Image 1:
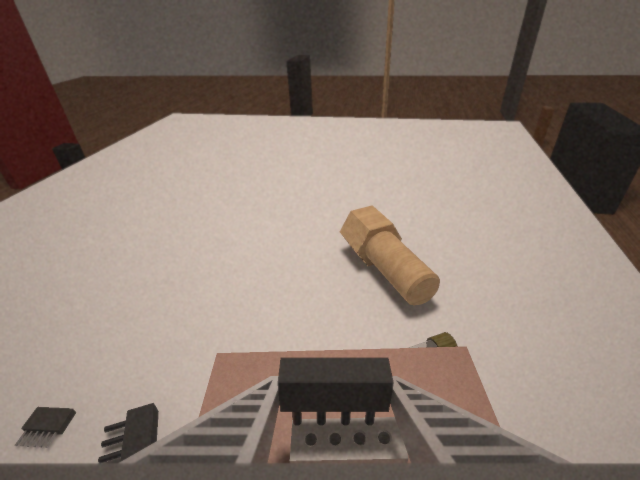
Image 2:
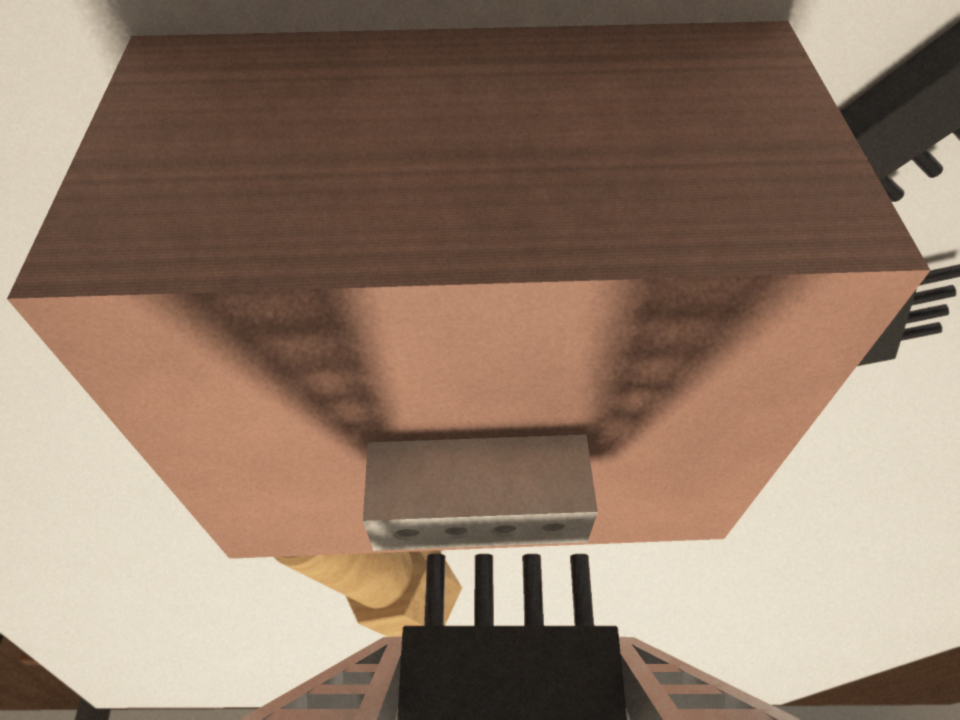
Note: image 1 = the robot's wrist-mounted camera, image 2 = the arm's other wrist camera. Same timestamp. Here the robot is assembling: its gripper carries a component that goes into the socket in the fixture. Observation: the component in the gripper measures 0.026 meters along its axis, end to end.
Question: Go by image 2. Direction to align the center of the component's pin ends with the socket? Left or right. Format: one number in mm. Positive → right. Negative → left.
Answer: -4.3
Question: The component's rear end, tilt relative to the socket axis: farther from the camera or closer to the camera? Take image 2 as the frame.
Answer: Farther
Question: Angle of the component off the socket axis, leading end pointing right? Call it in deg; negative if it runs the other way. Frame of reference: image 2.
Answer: 2
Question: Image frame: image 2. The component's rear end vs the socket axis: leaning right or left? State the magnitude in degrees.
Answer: Left, 2 degrees
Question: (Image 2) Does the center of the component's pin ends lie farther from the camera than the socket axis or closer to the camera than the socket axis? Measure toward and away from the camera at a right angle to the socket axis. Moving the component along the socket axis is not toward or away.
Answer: Farther
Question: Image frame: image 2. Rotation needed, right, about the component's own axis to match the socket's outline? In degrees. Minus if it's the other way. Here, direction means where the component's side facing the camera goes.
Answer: 0
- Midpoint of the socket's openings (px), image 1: (347,437)
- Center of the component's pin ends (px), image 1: (333,421)
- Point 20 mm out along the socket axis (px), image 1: (347,404)
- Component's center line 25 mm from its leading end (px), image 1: (335,371)
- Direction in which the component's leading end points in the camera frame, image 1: [0.00, 0.86, 0.51]
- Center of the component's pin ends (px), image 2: (507,555)
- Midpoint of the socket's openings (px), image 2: (480,532)
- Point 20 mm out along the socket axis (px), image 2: (486,661)
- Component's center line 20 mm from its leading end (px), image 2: (510,686)
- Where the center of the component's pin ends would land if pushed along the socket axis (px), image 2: (506,540)
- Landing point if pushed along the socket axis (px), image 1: (333,425)
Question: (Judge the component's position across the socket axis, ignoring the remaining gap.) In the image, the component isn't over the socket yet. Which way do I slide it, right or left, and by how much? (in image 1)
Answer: Right, 4.6 mm
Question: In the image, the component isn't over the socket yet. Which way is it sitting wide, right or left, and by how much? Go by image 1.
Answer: Left, 4.6 mm
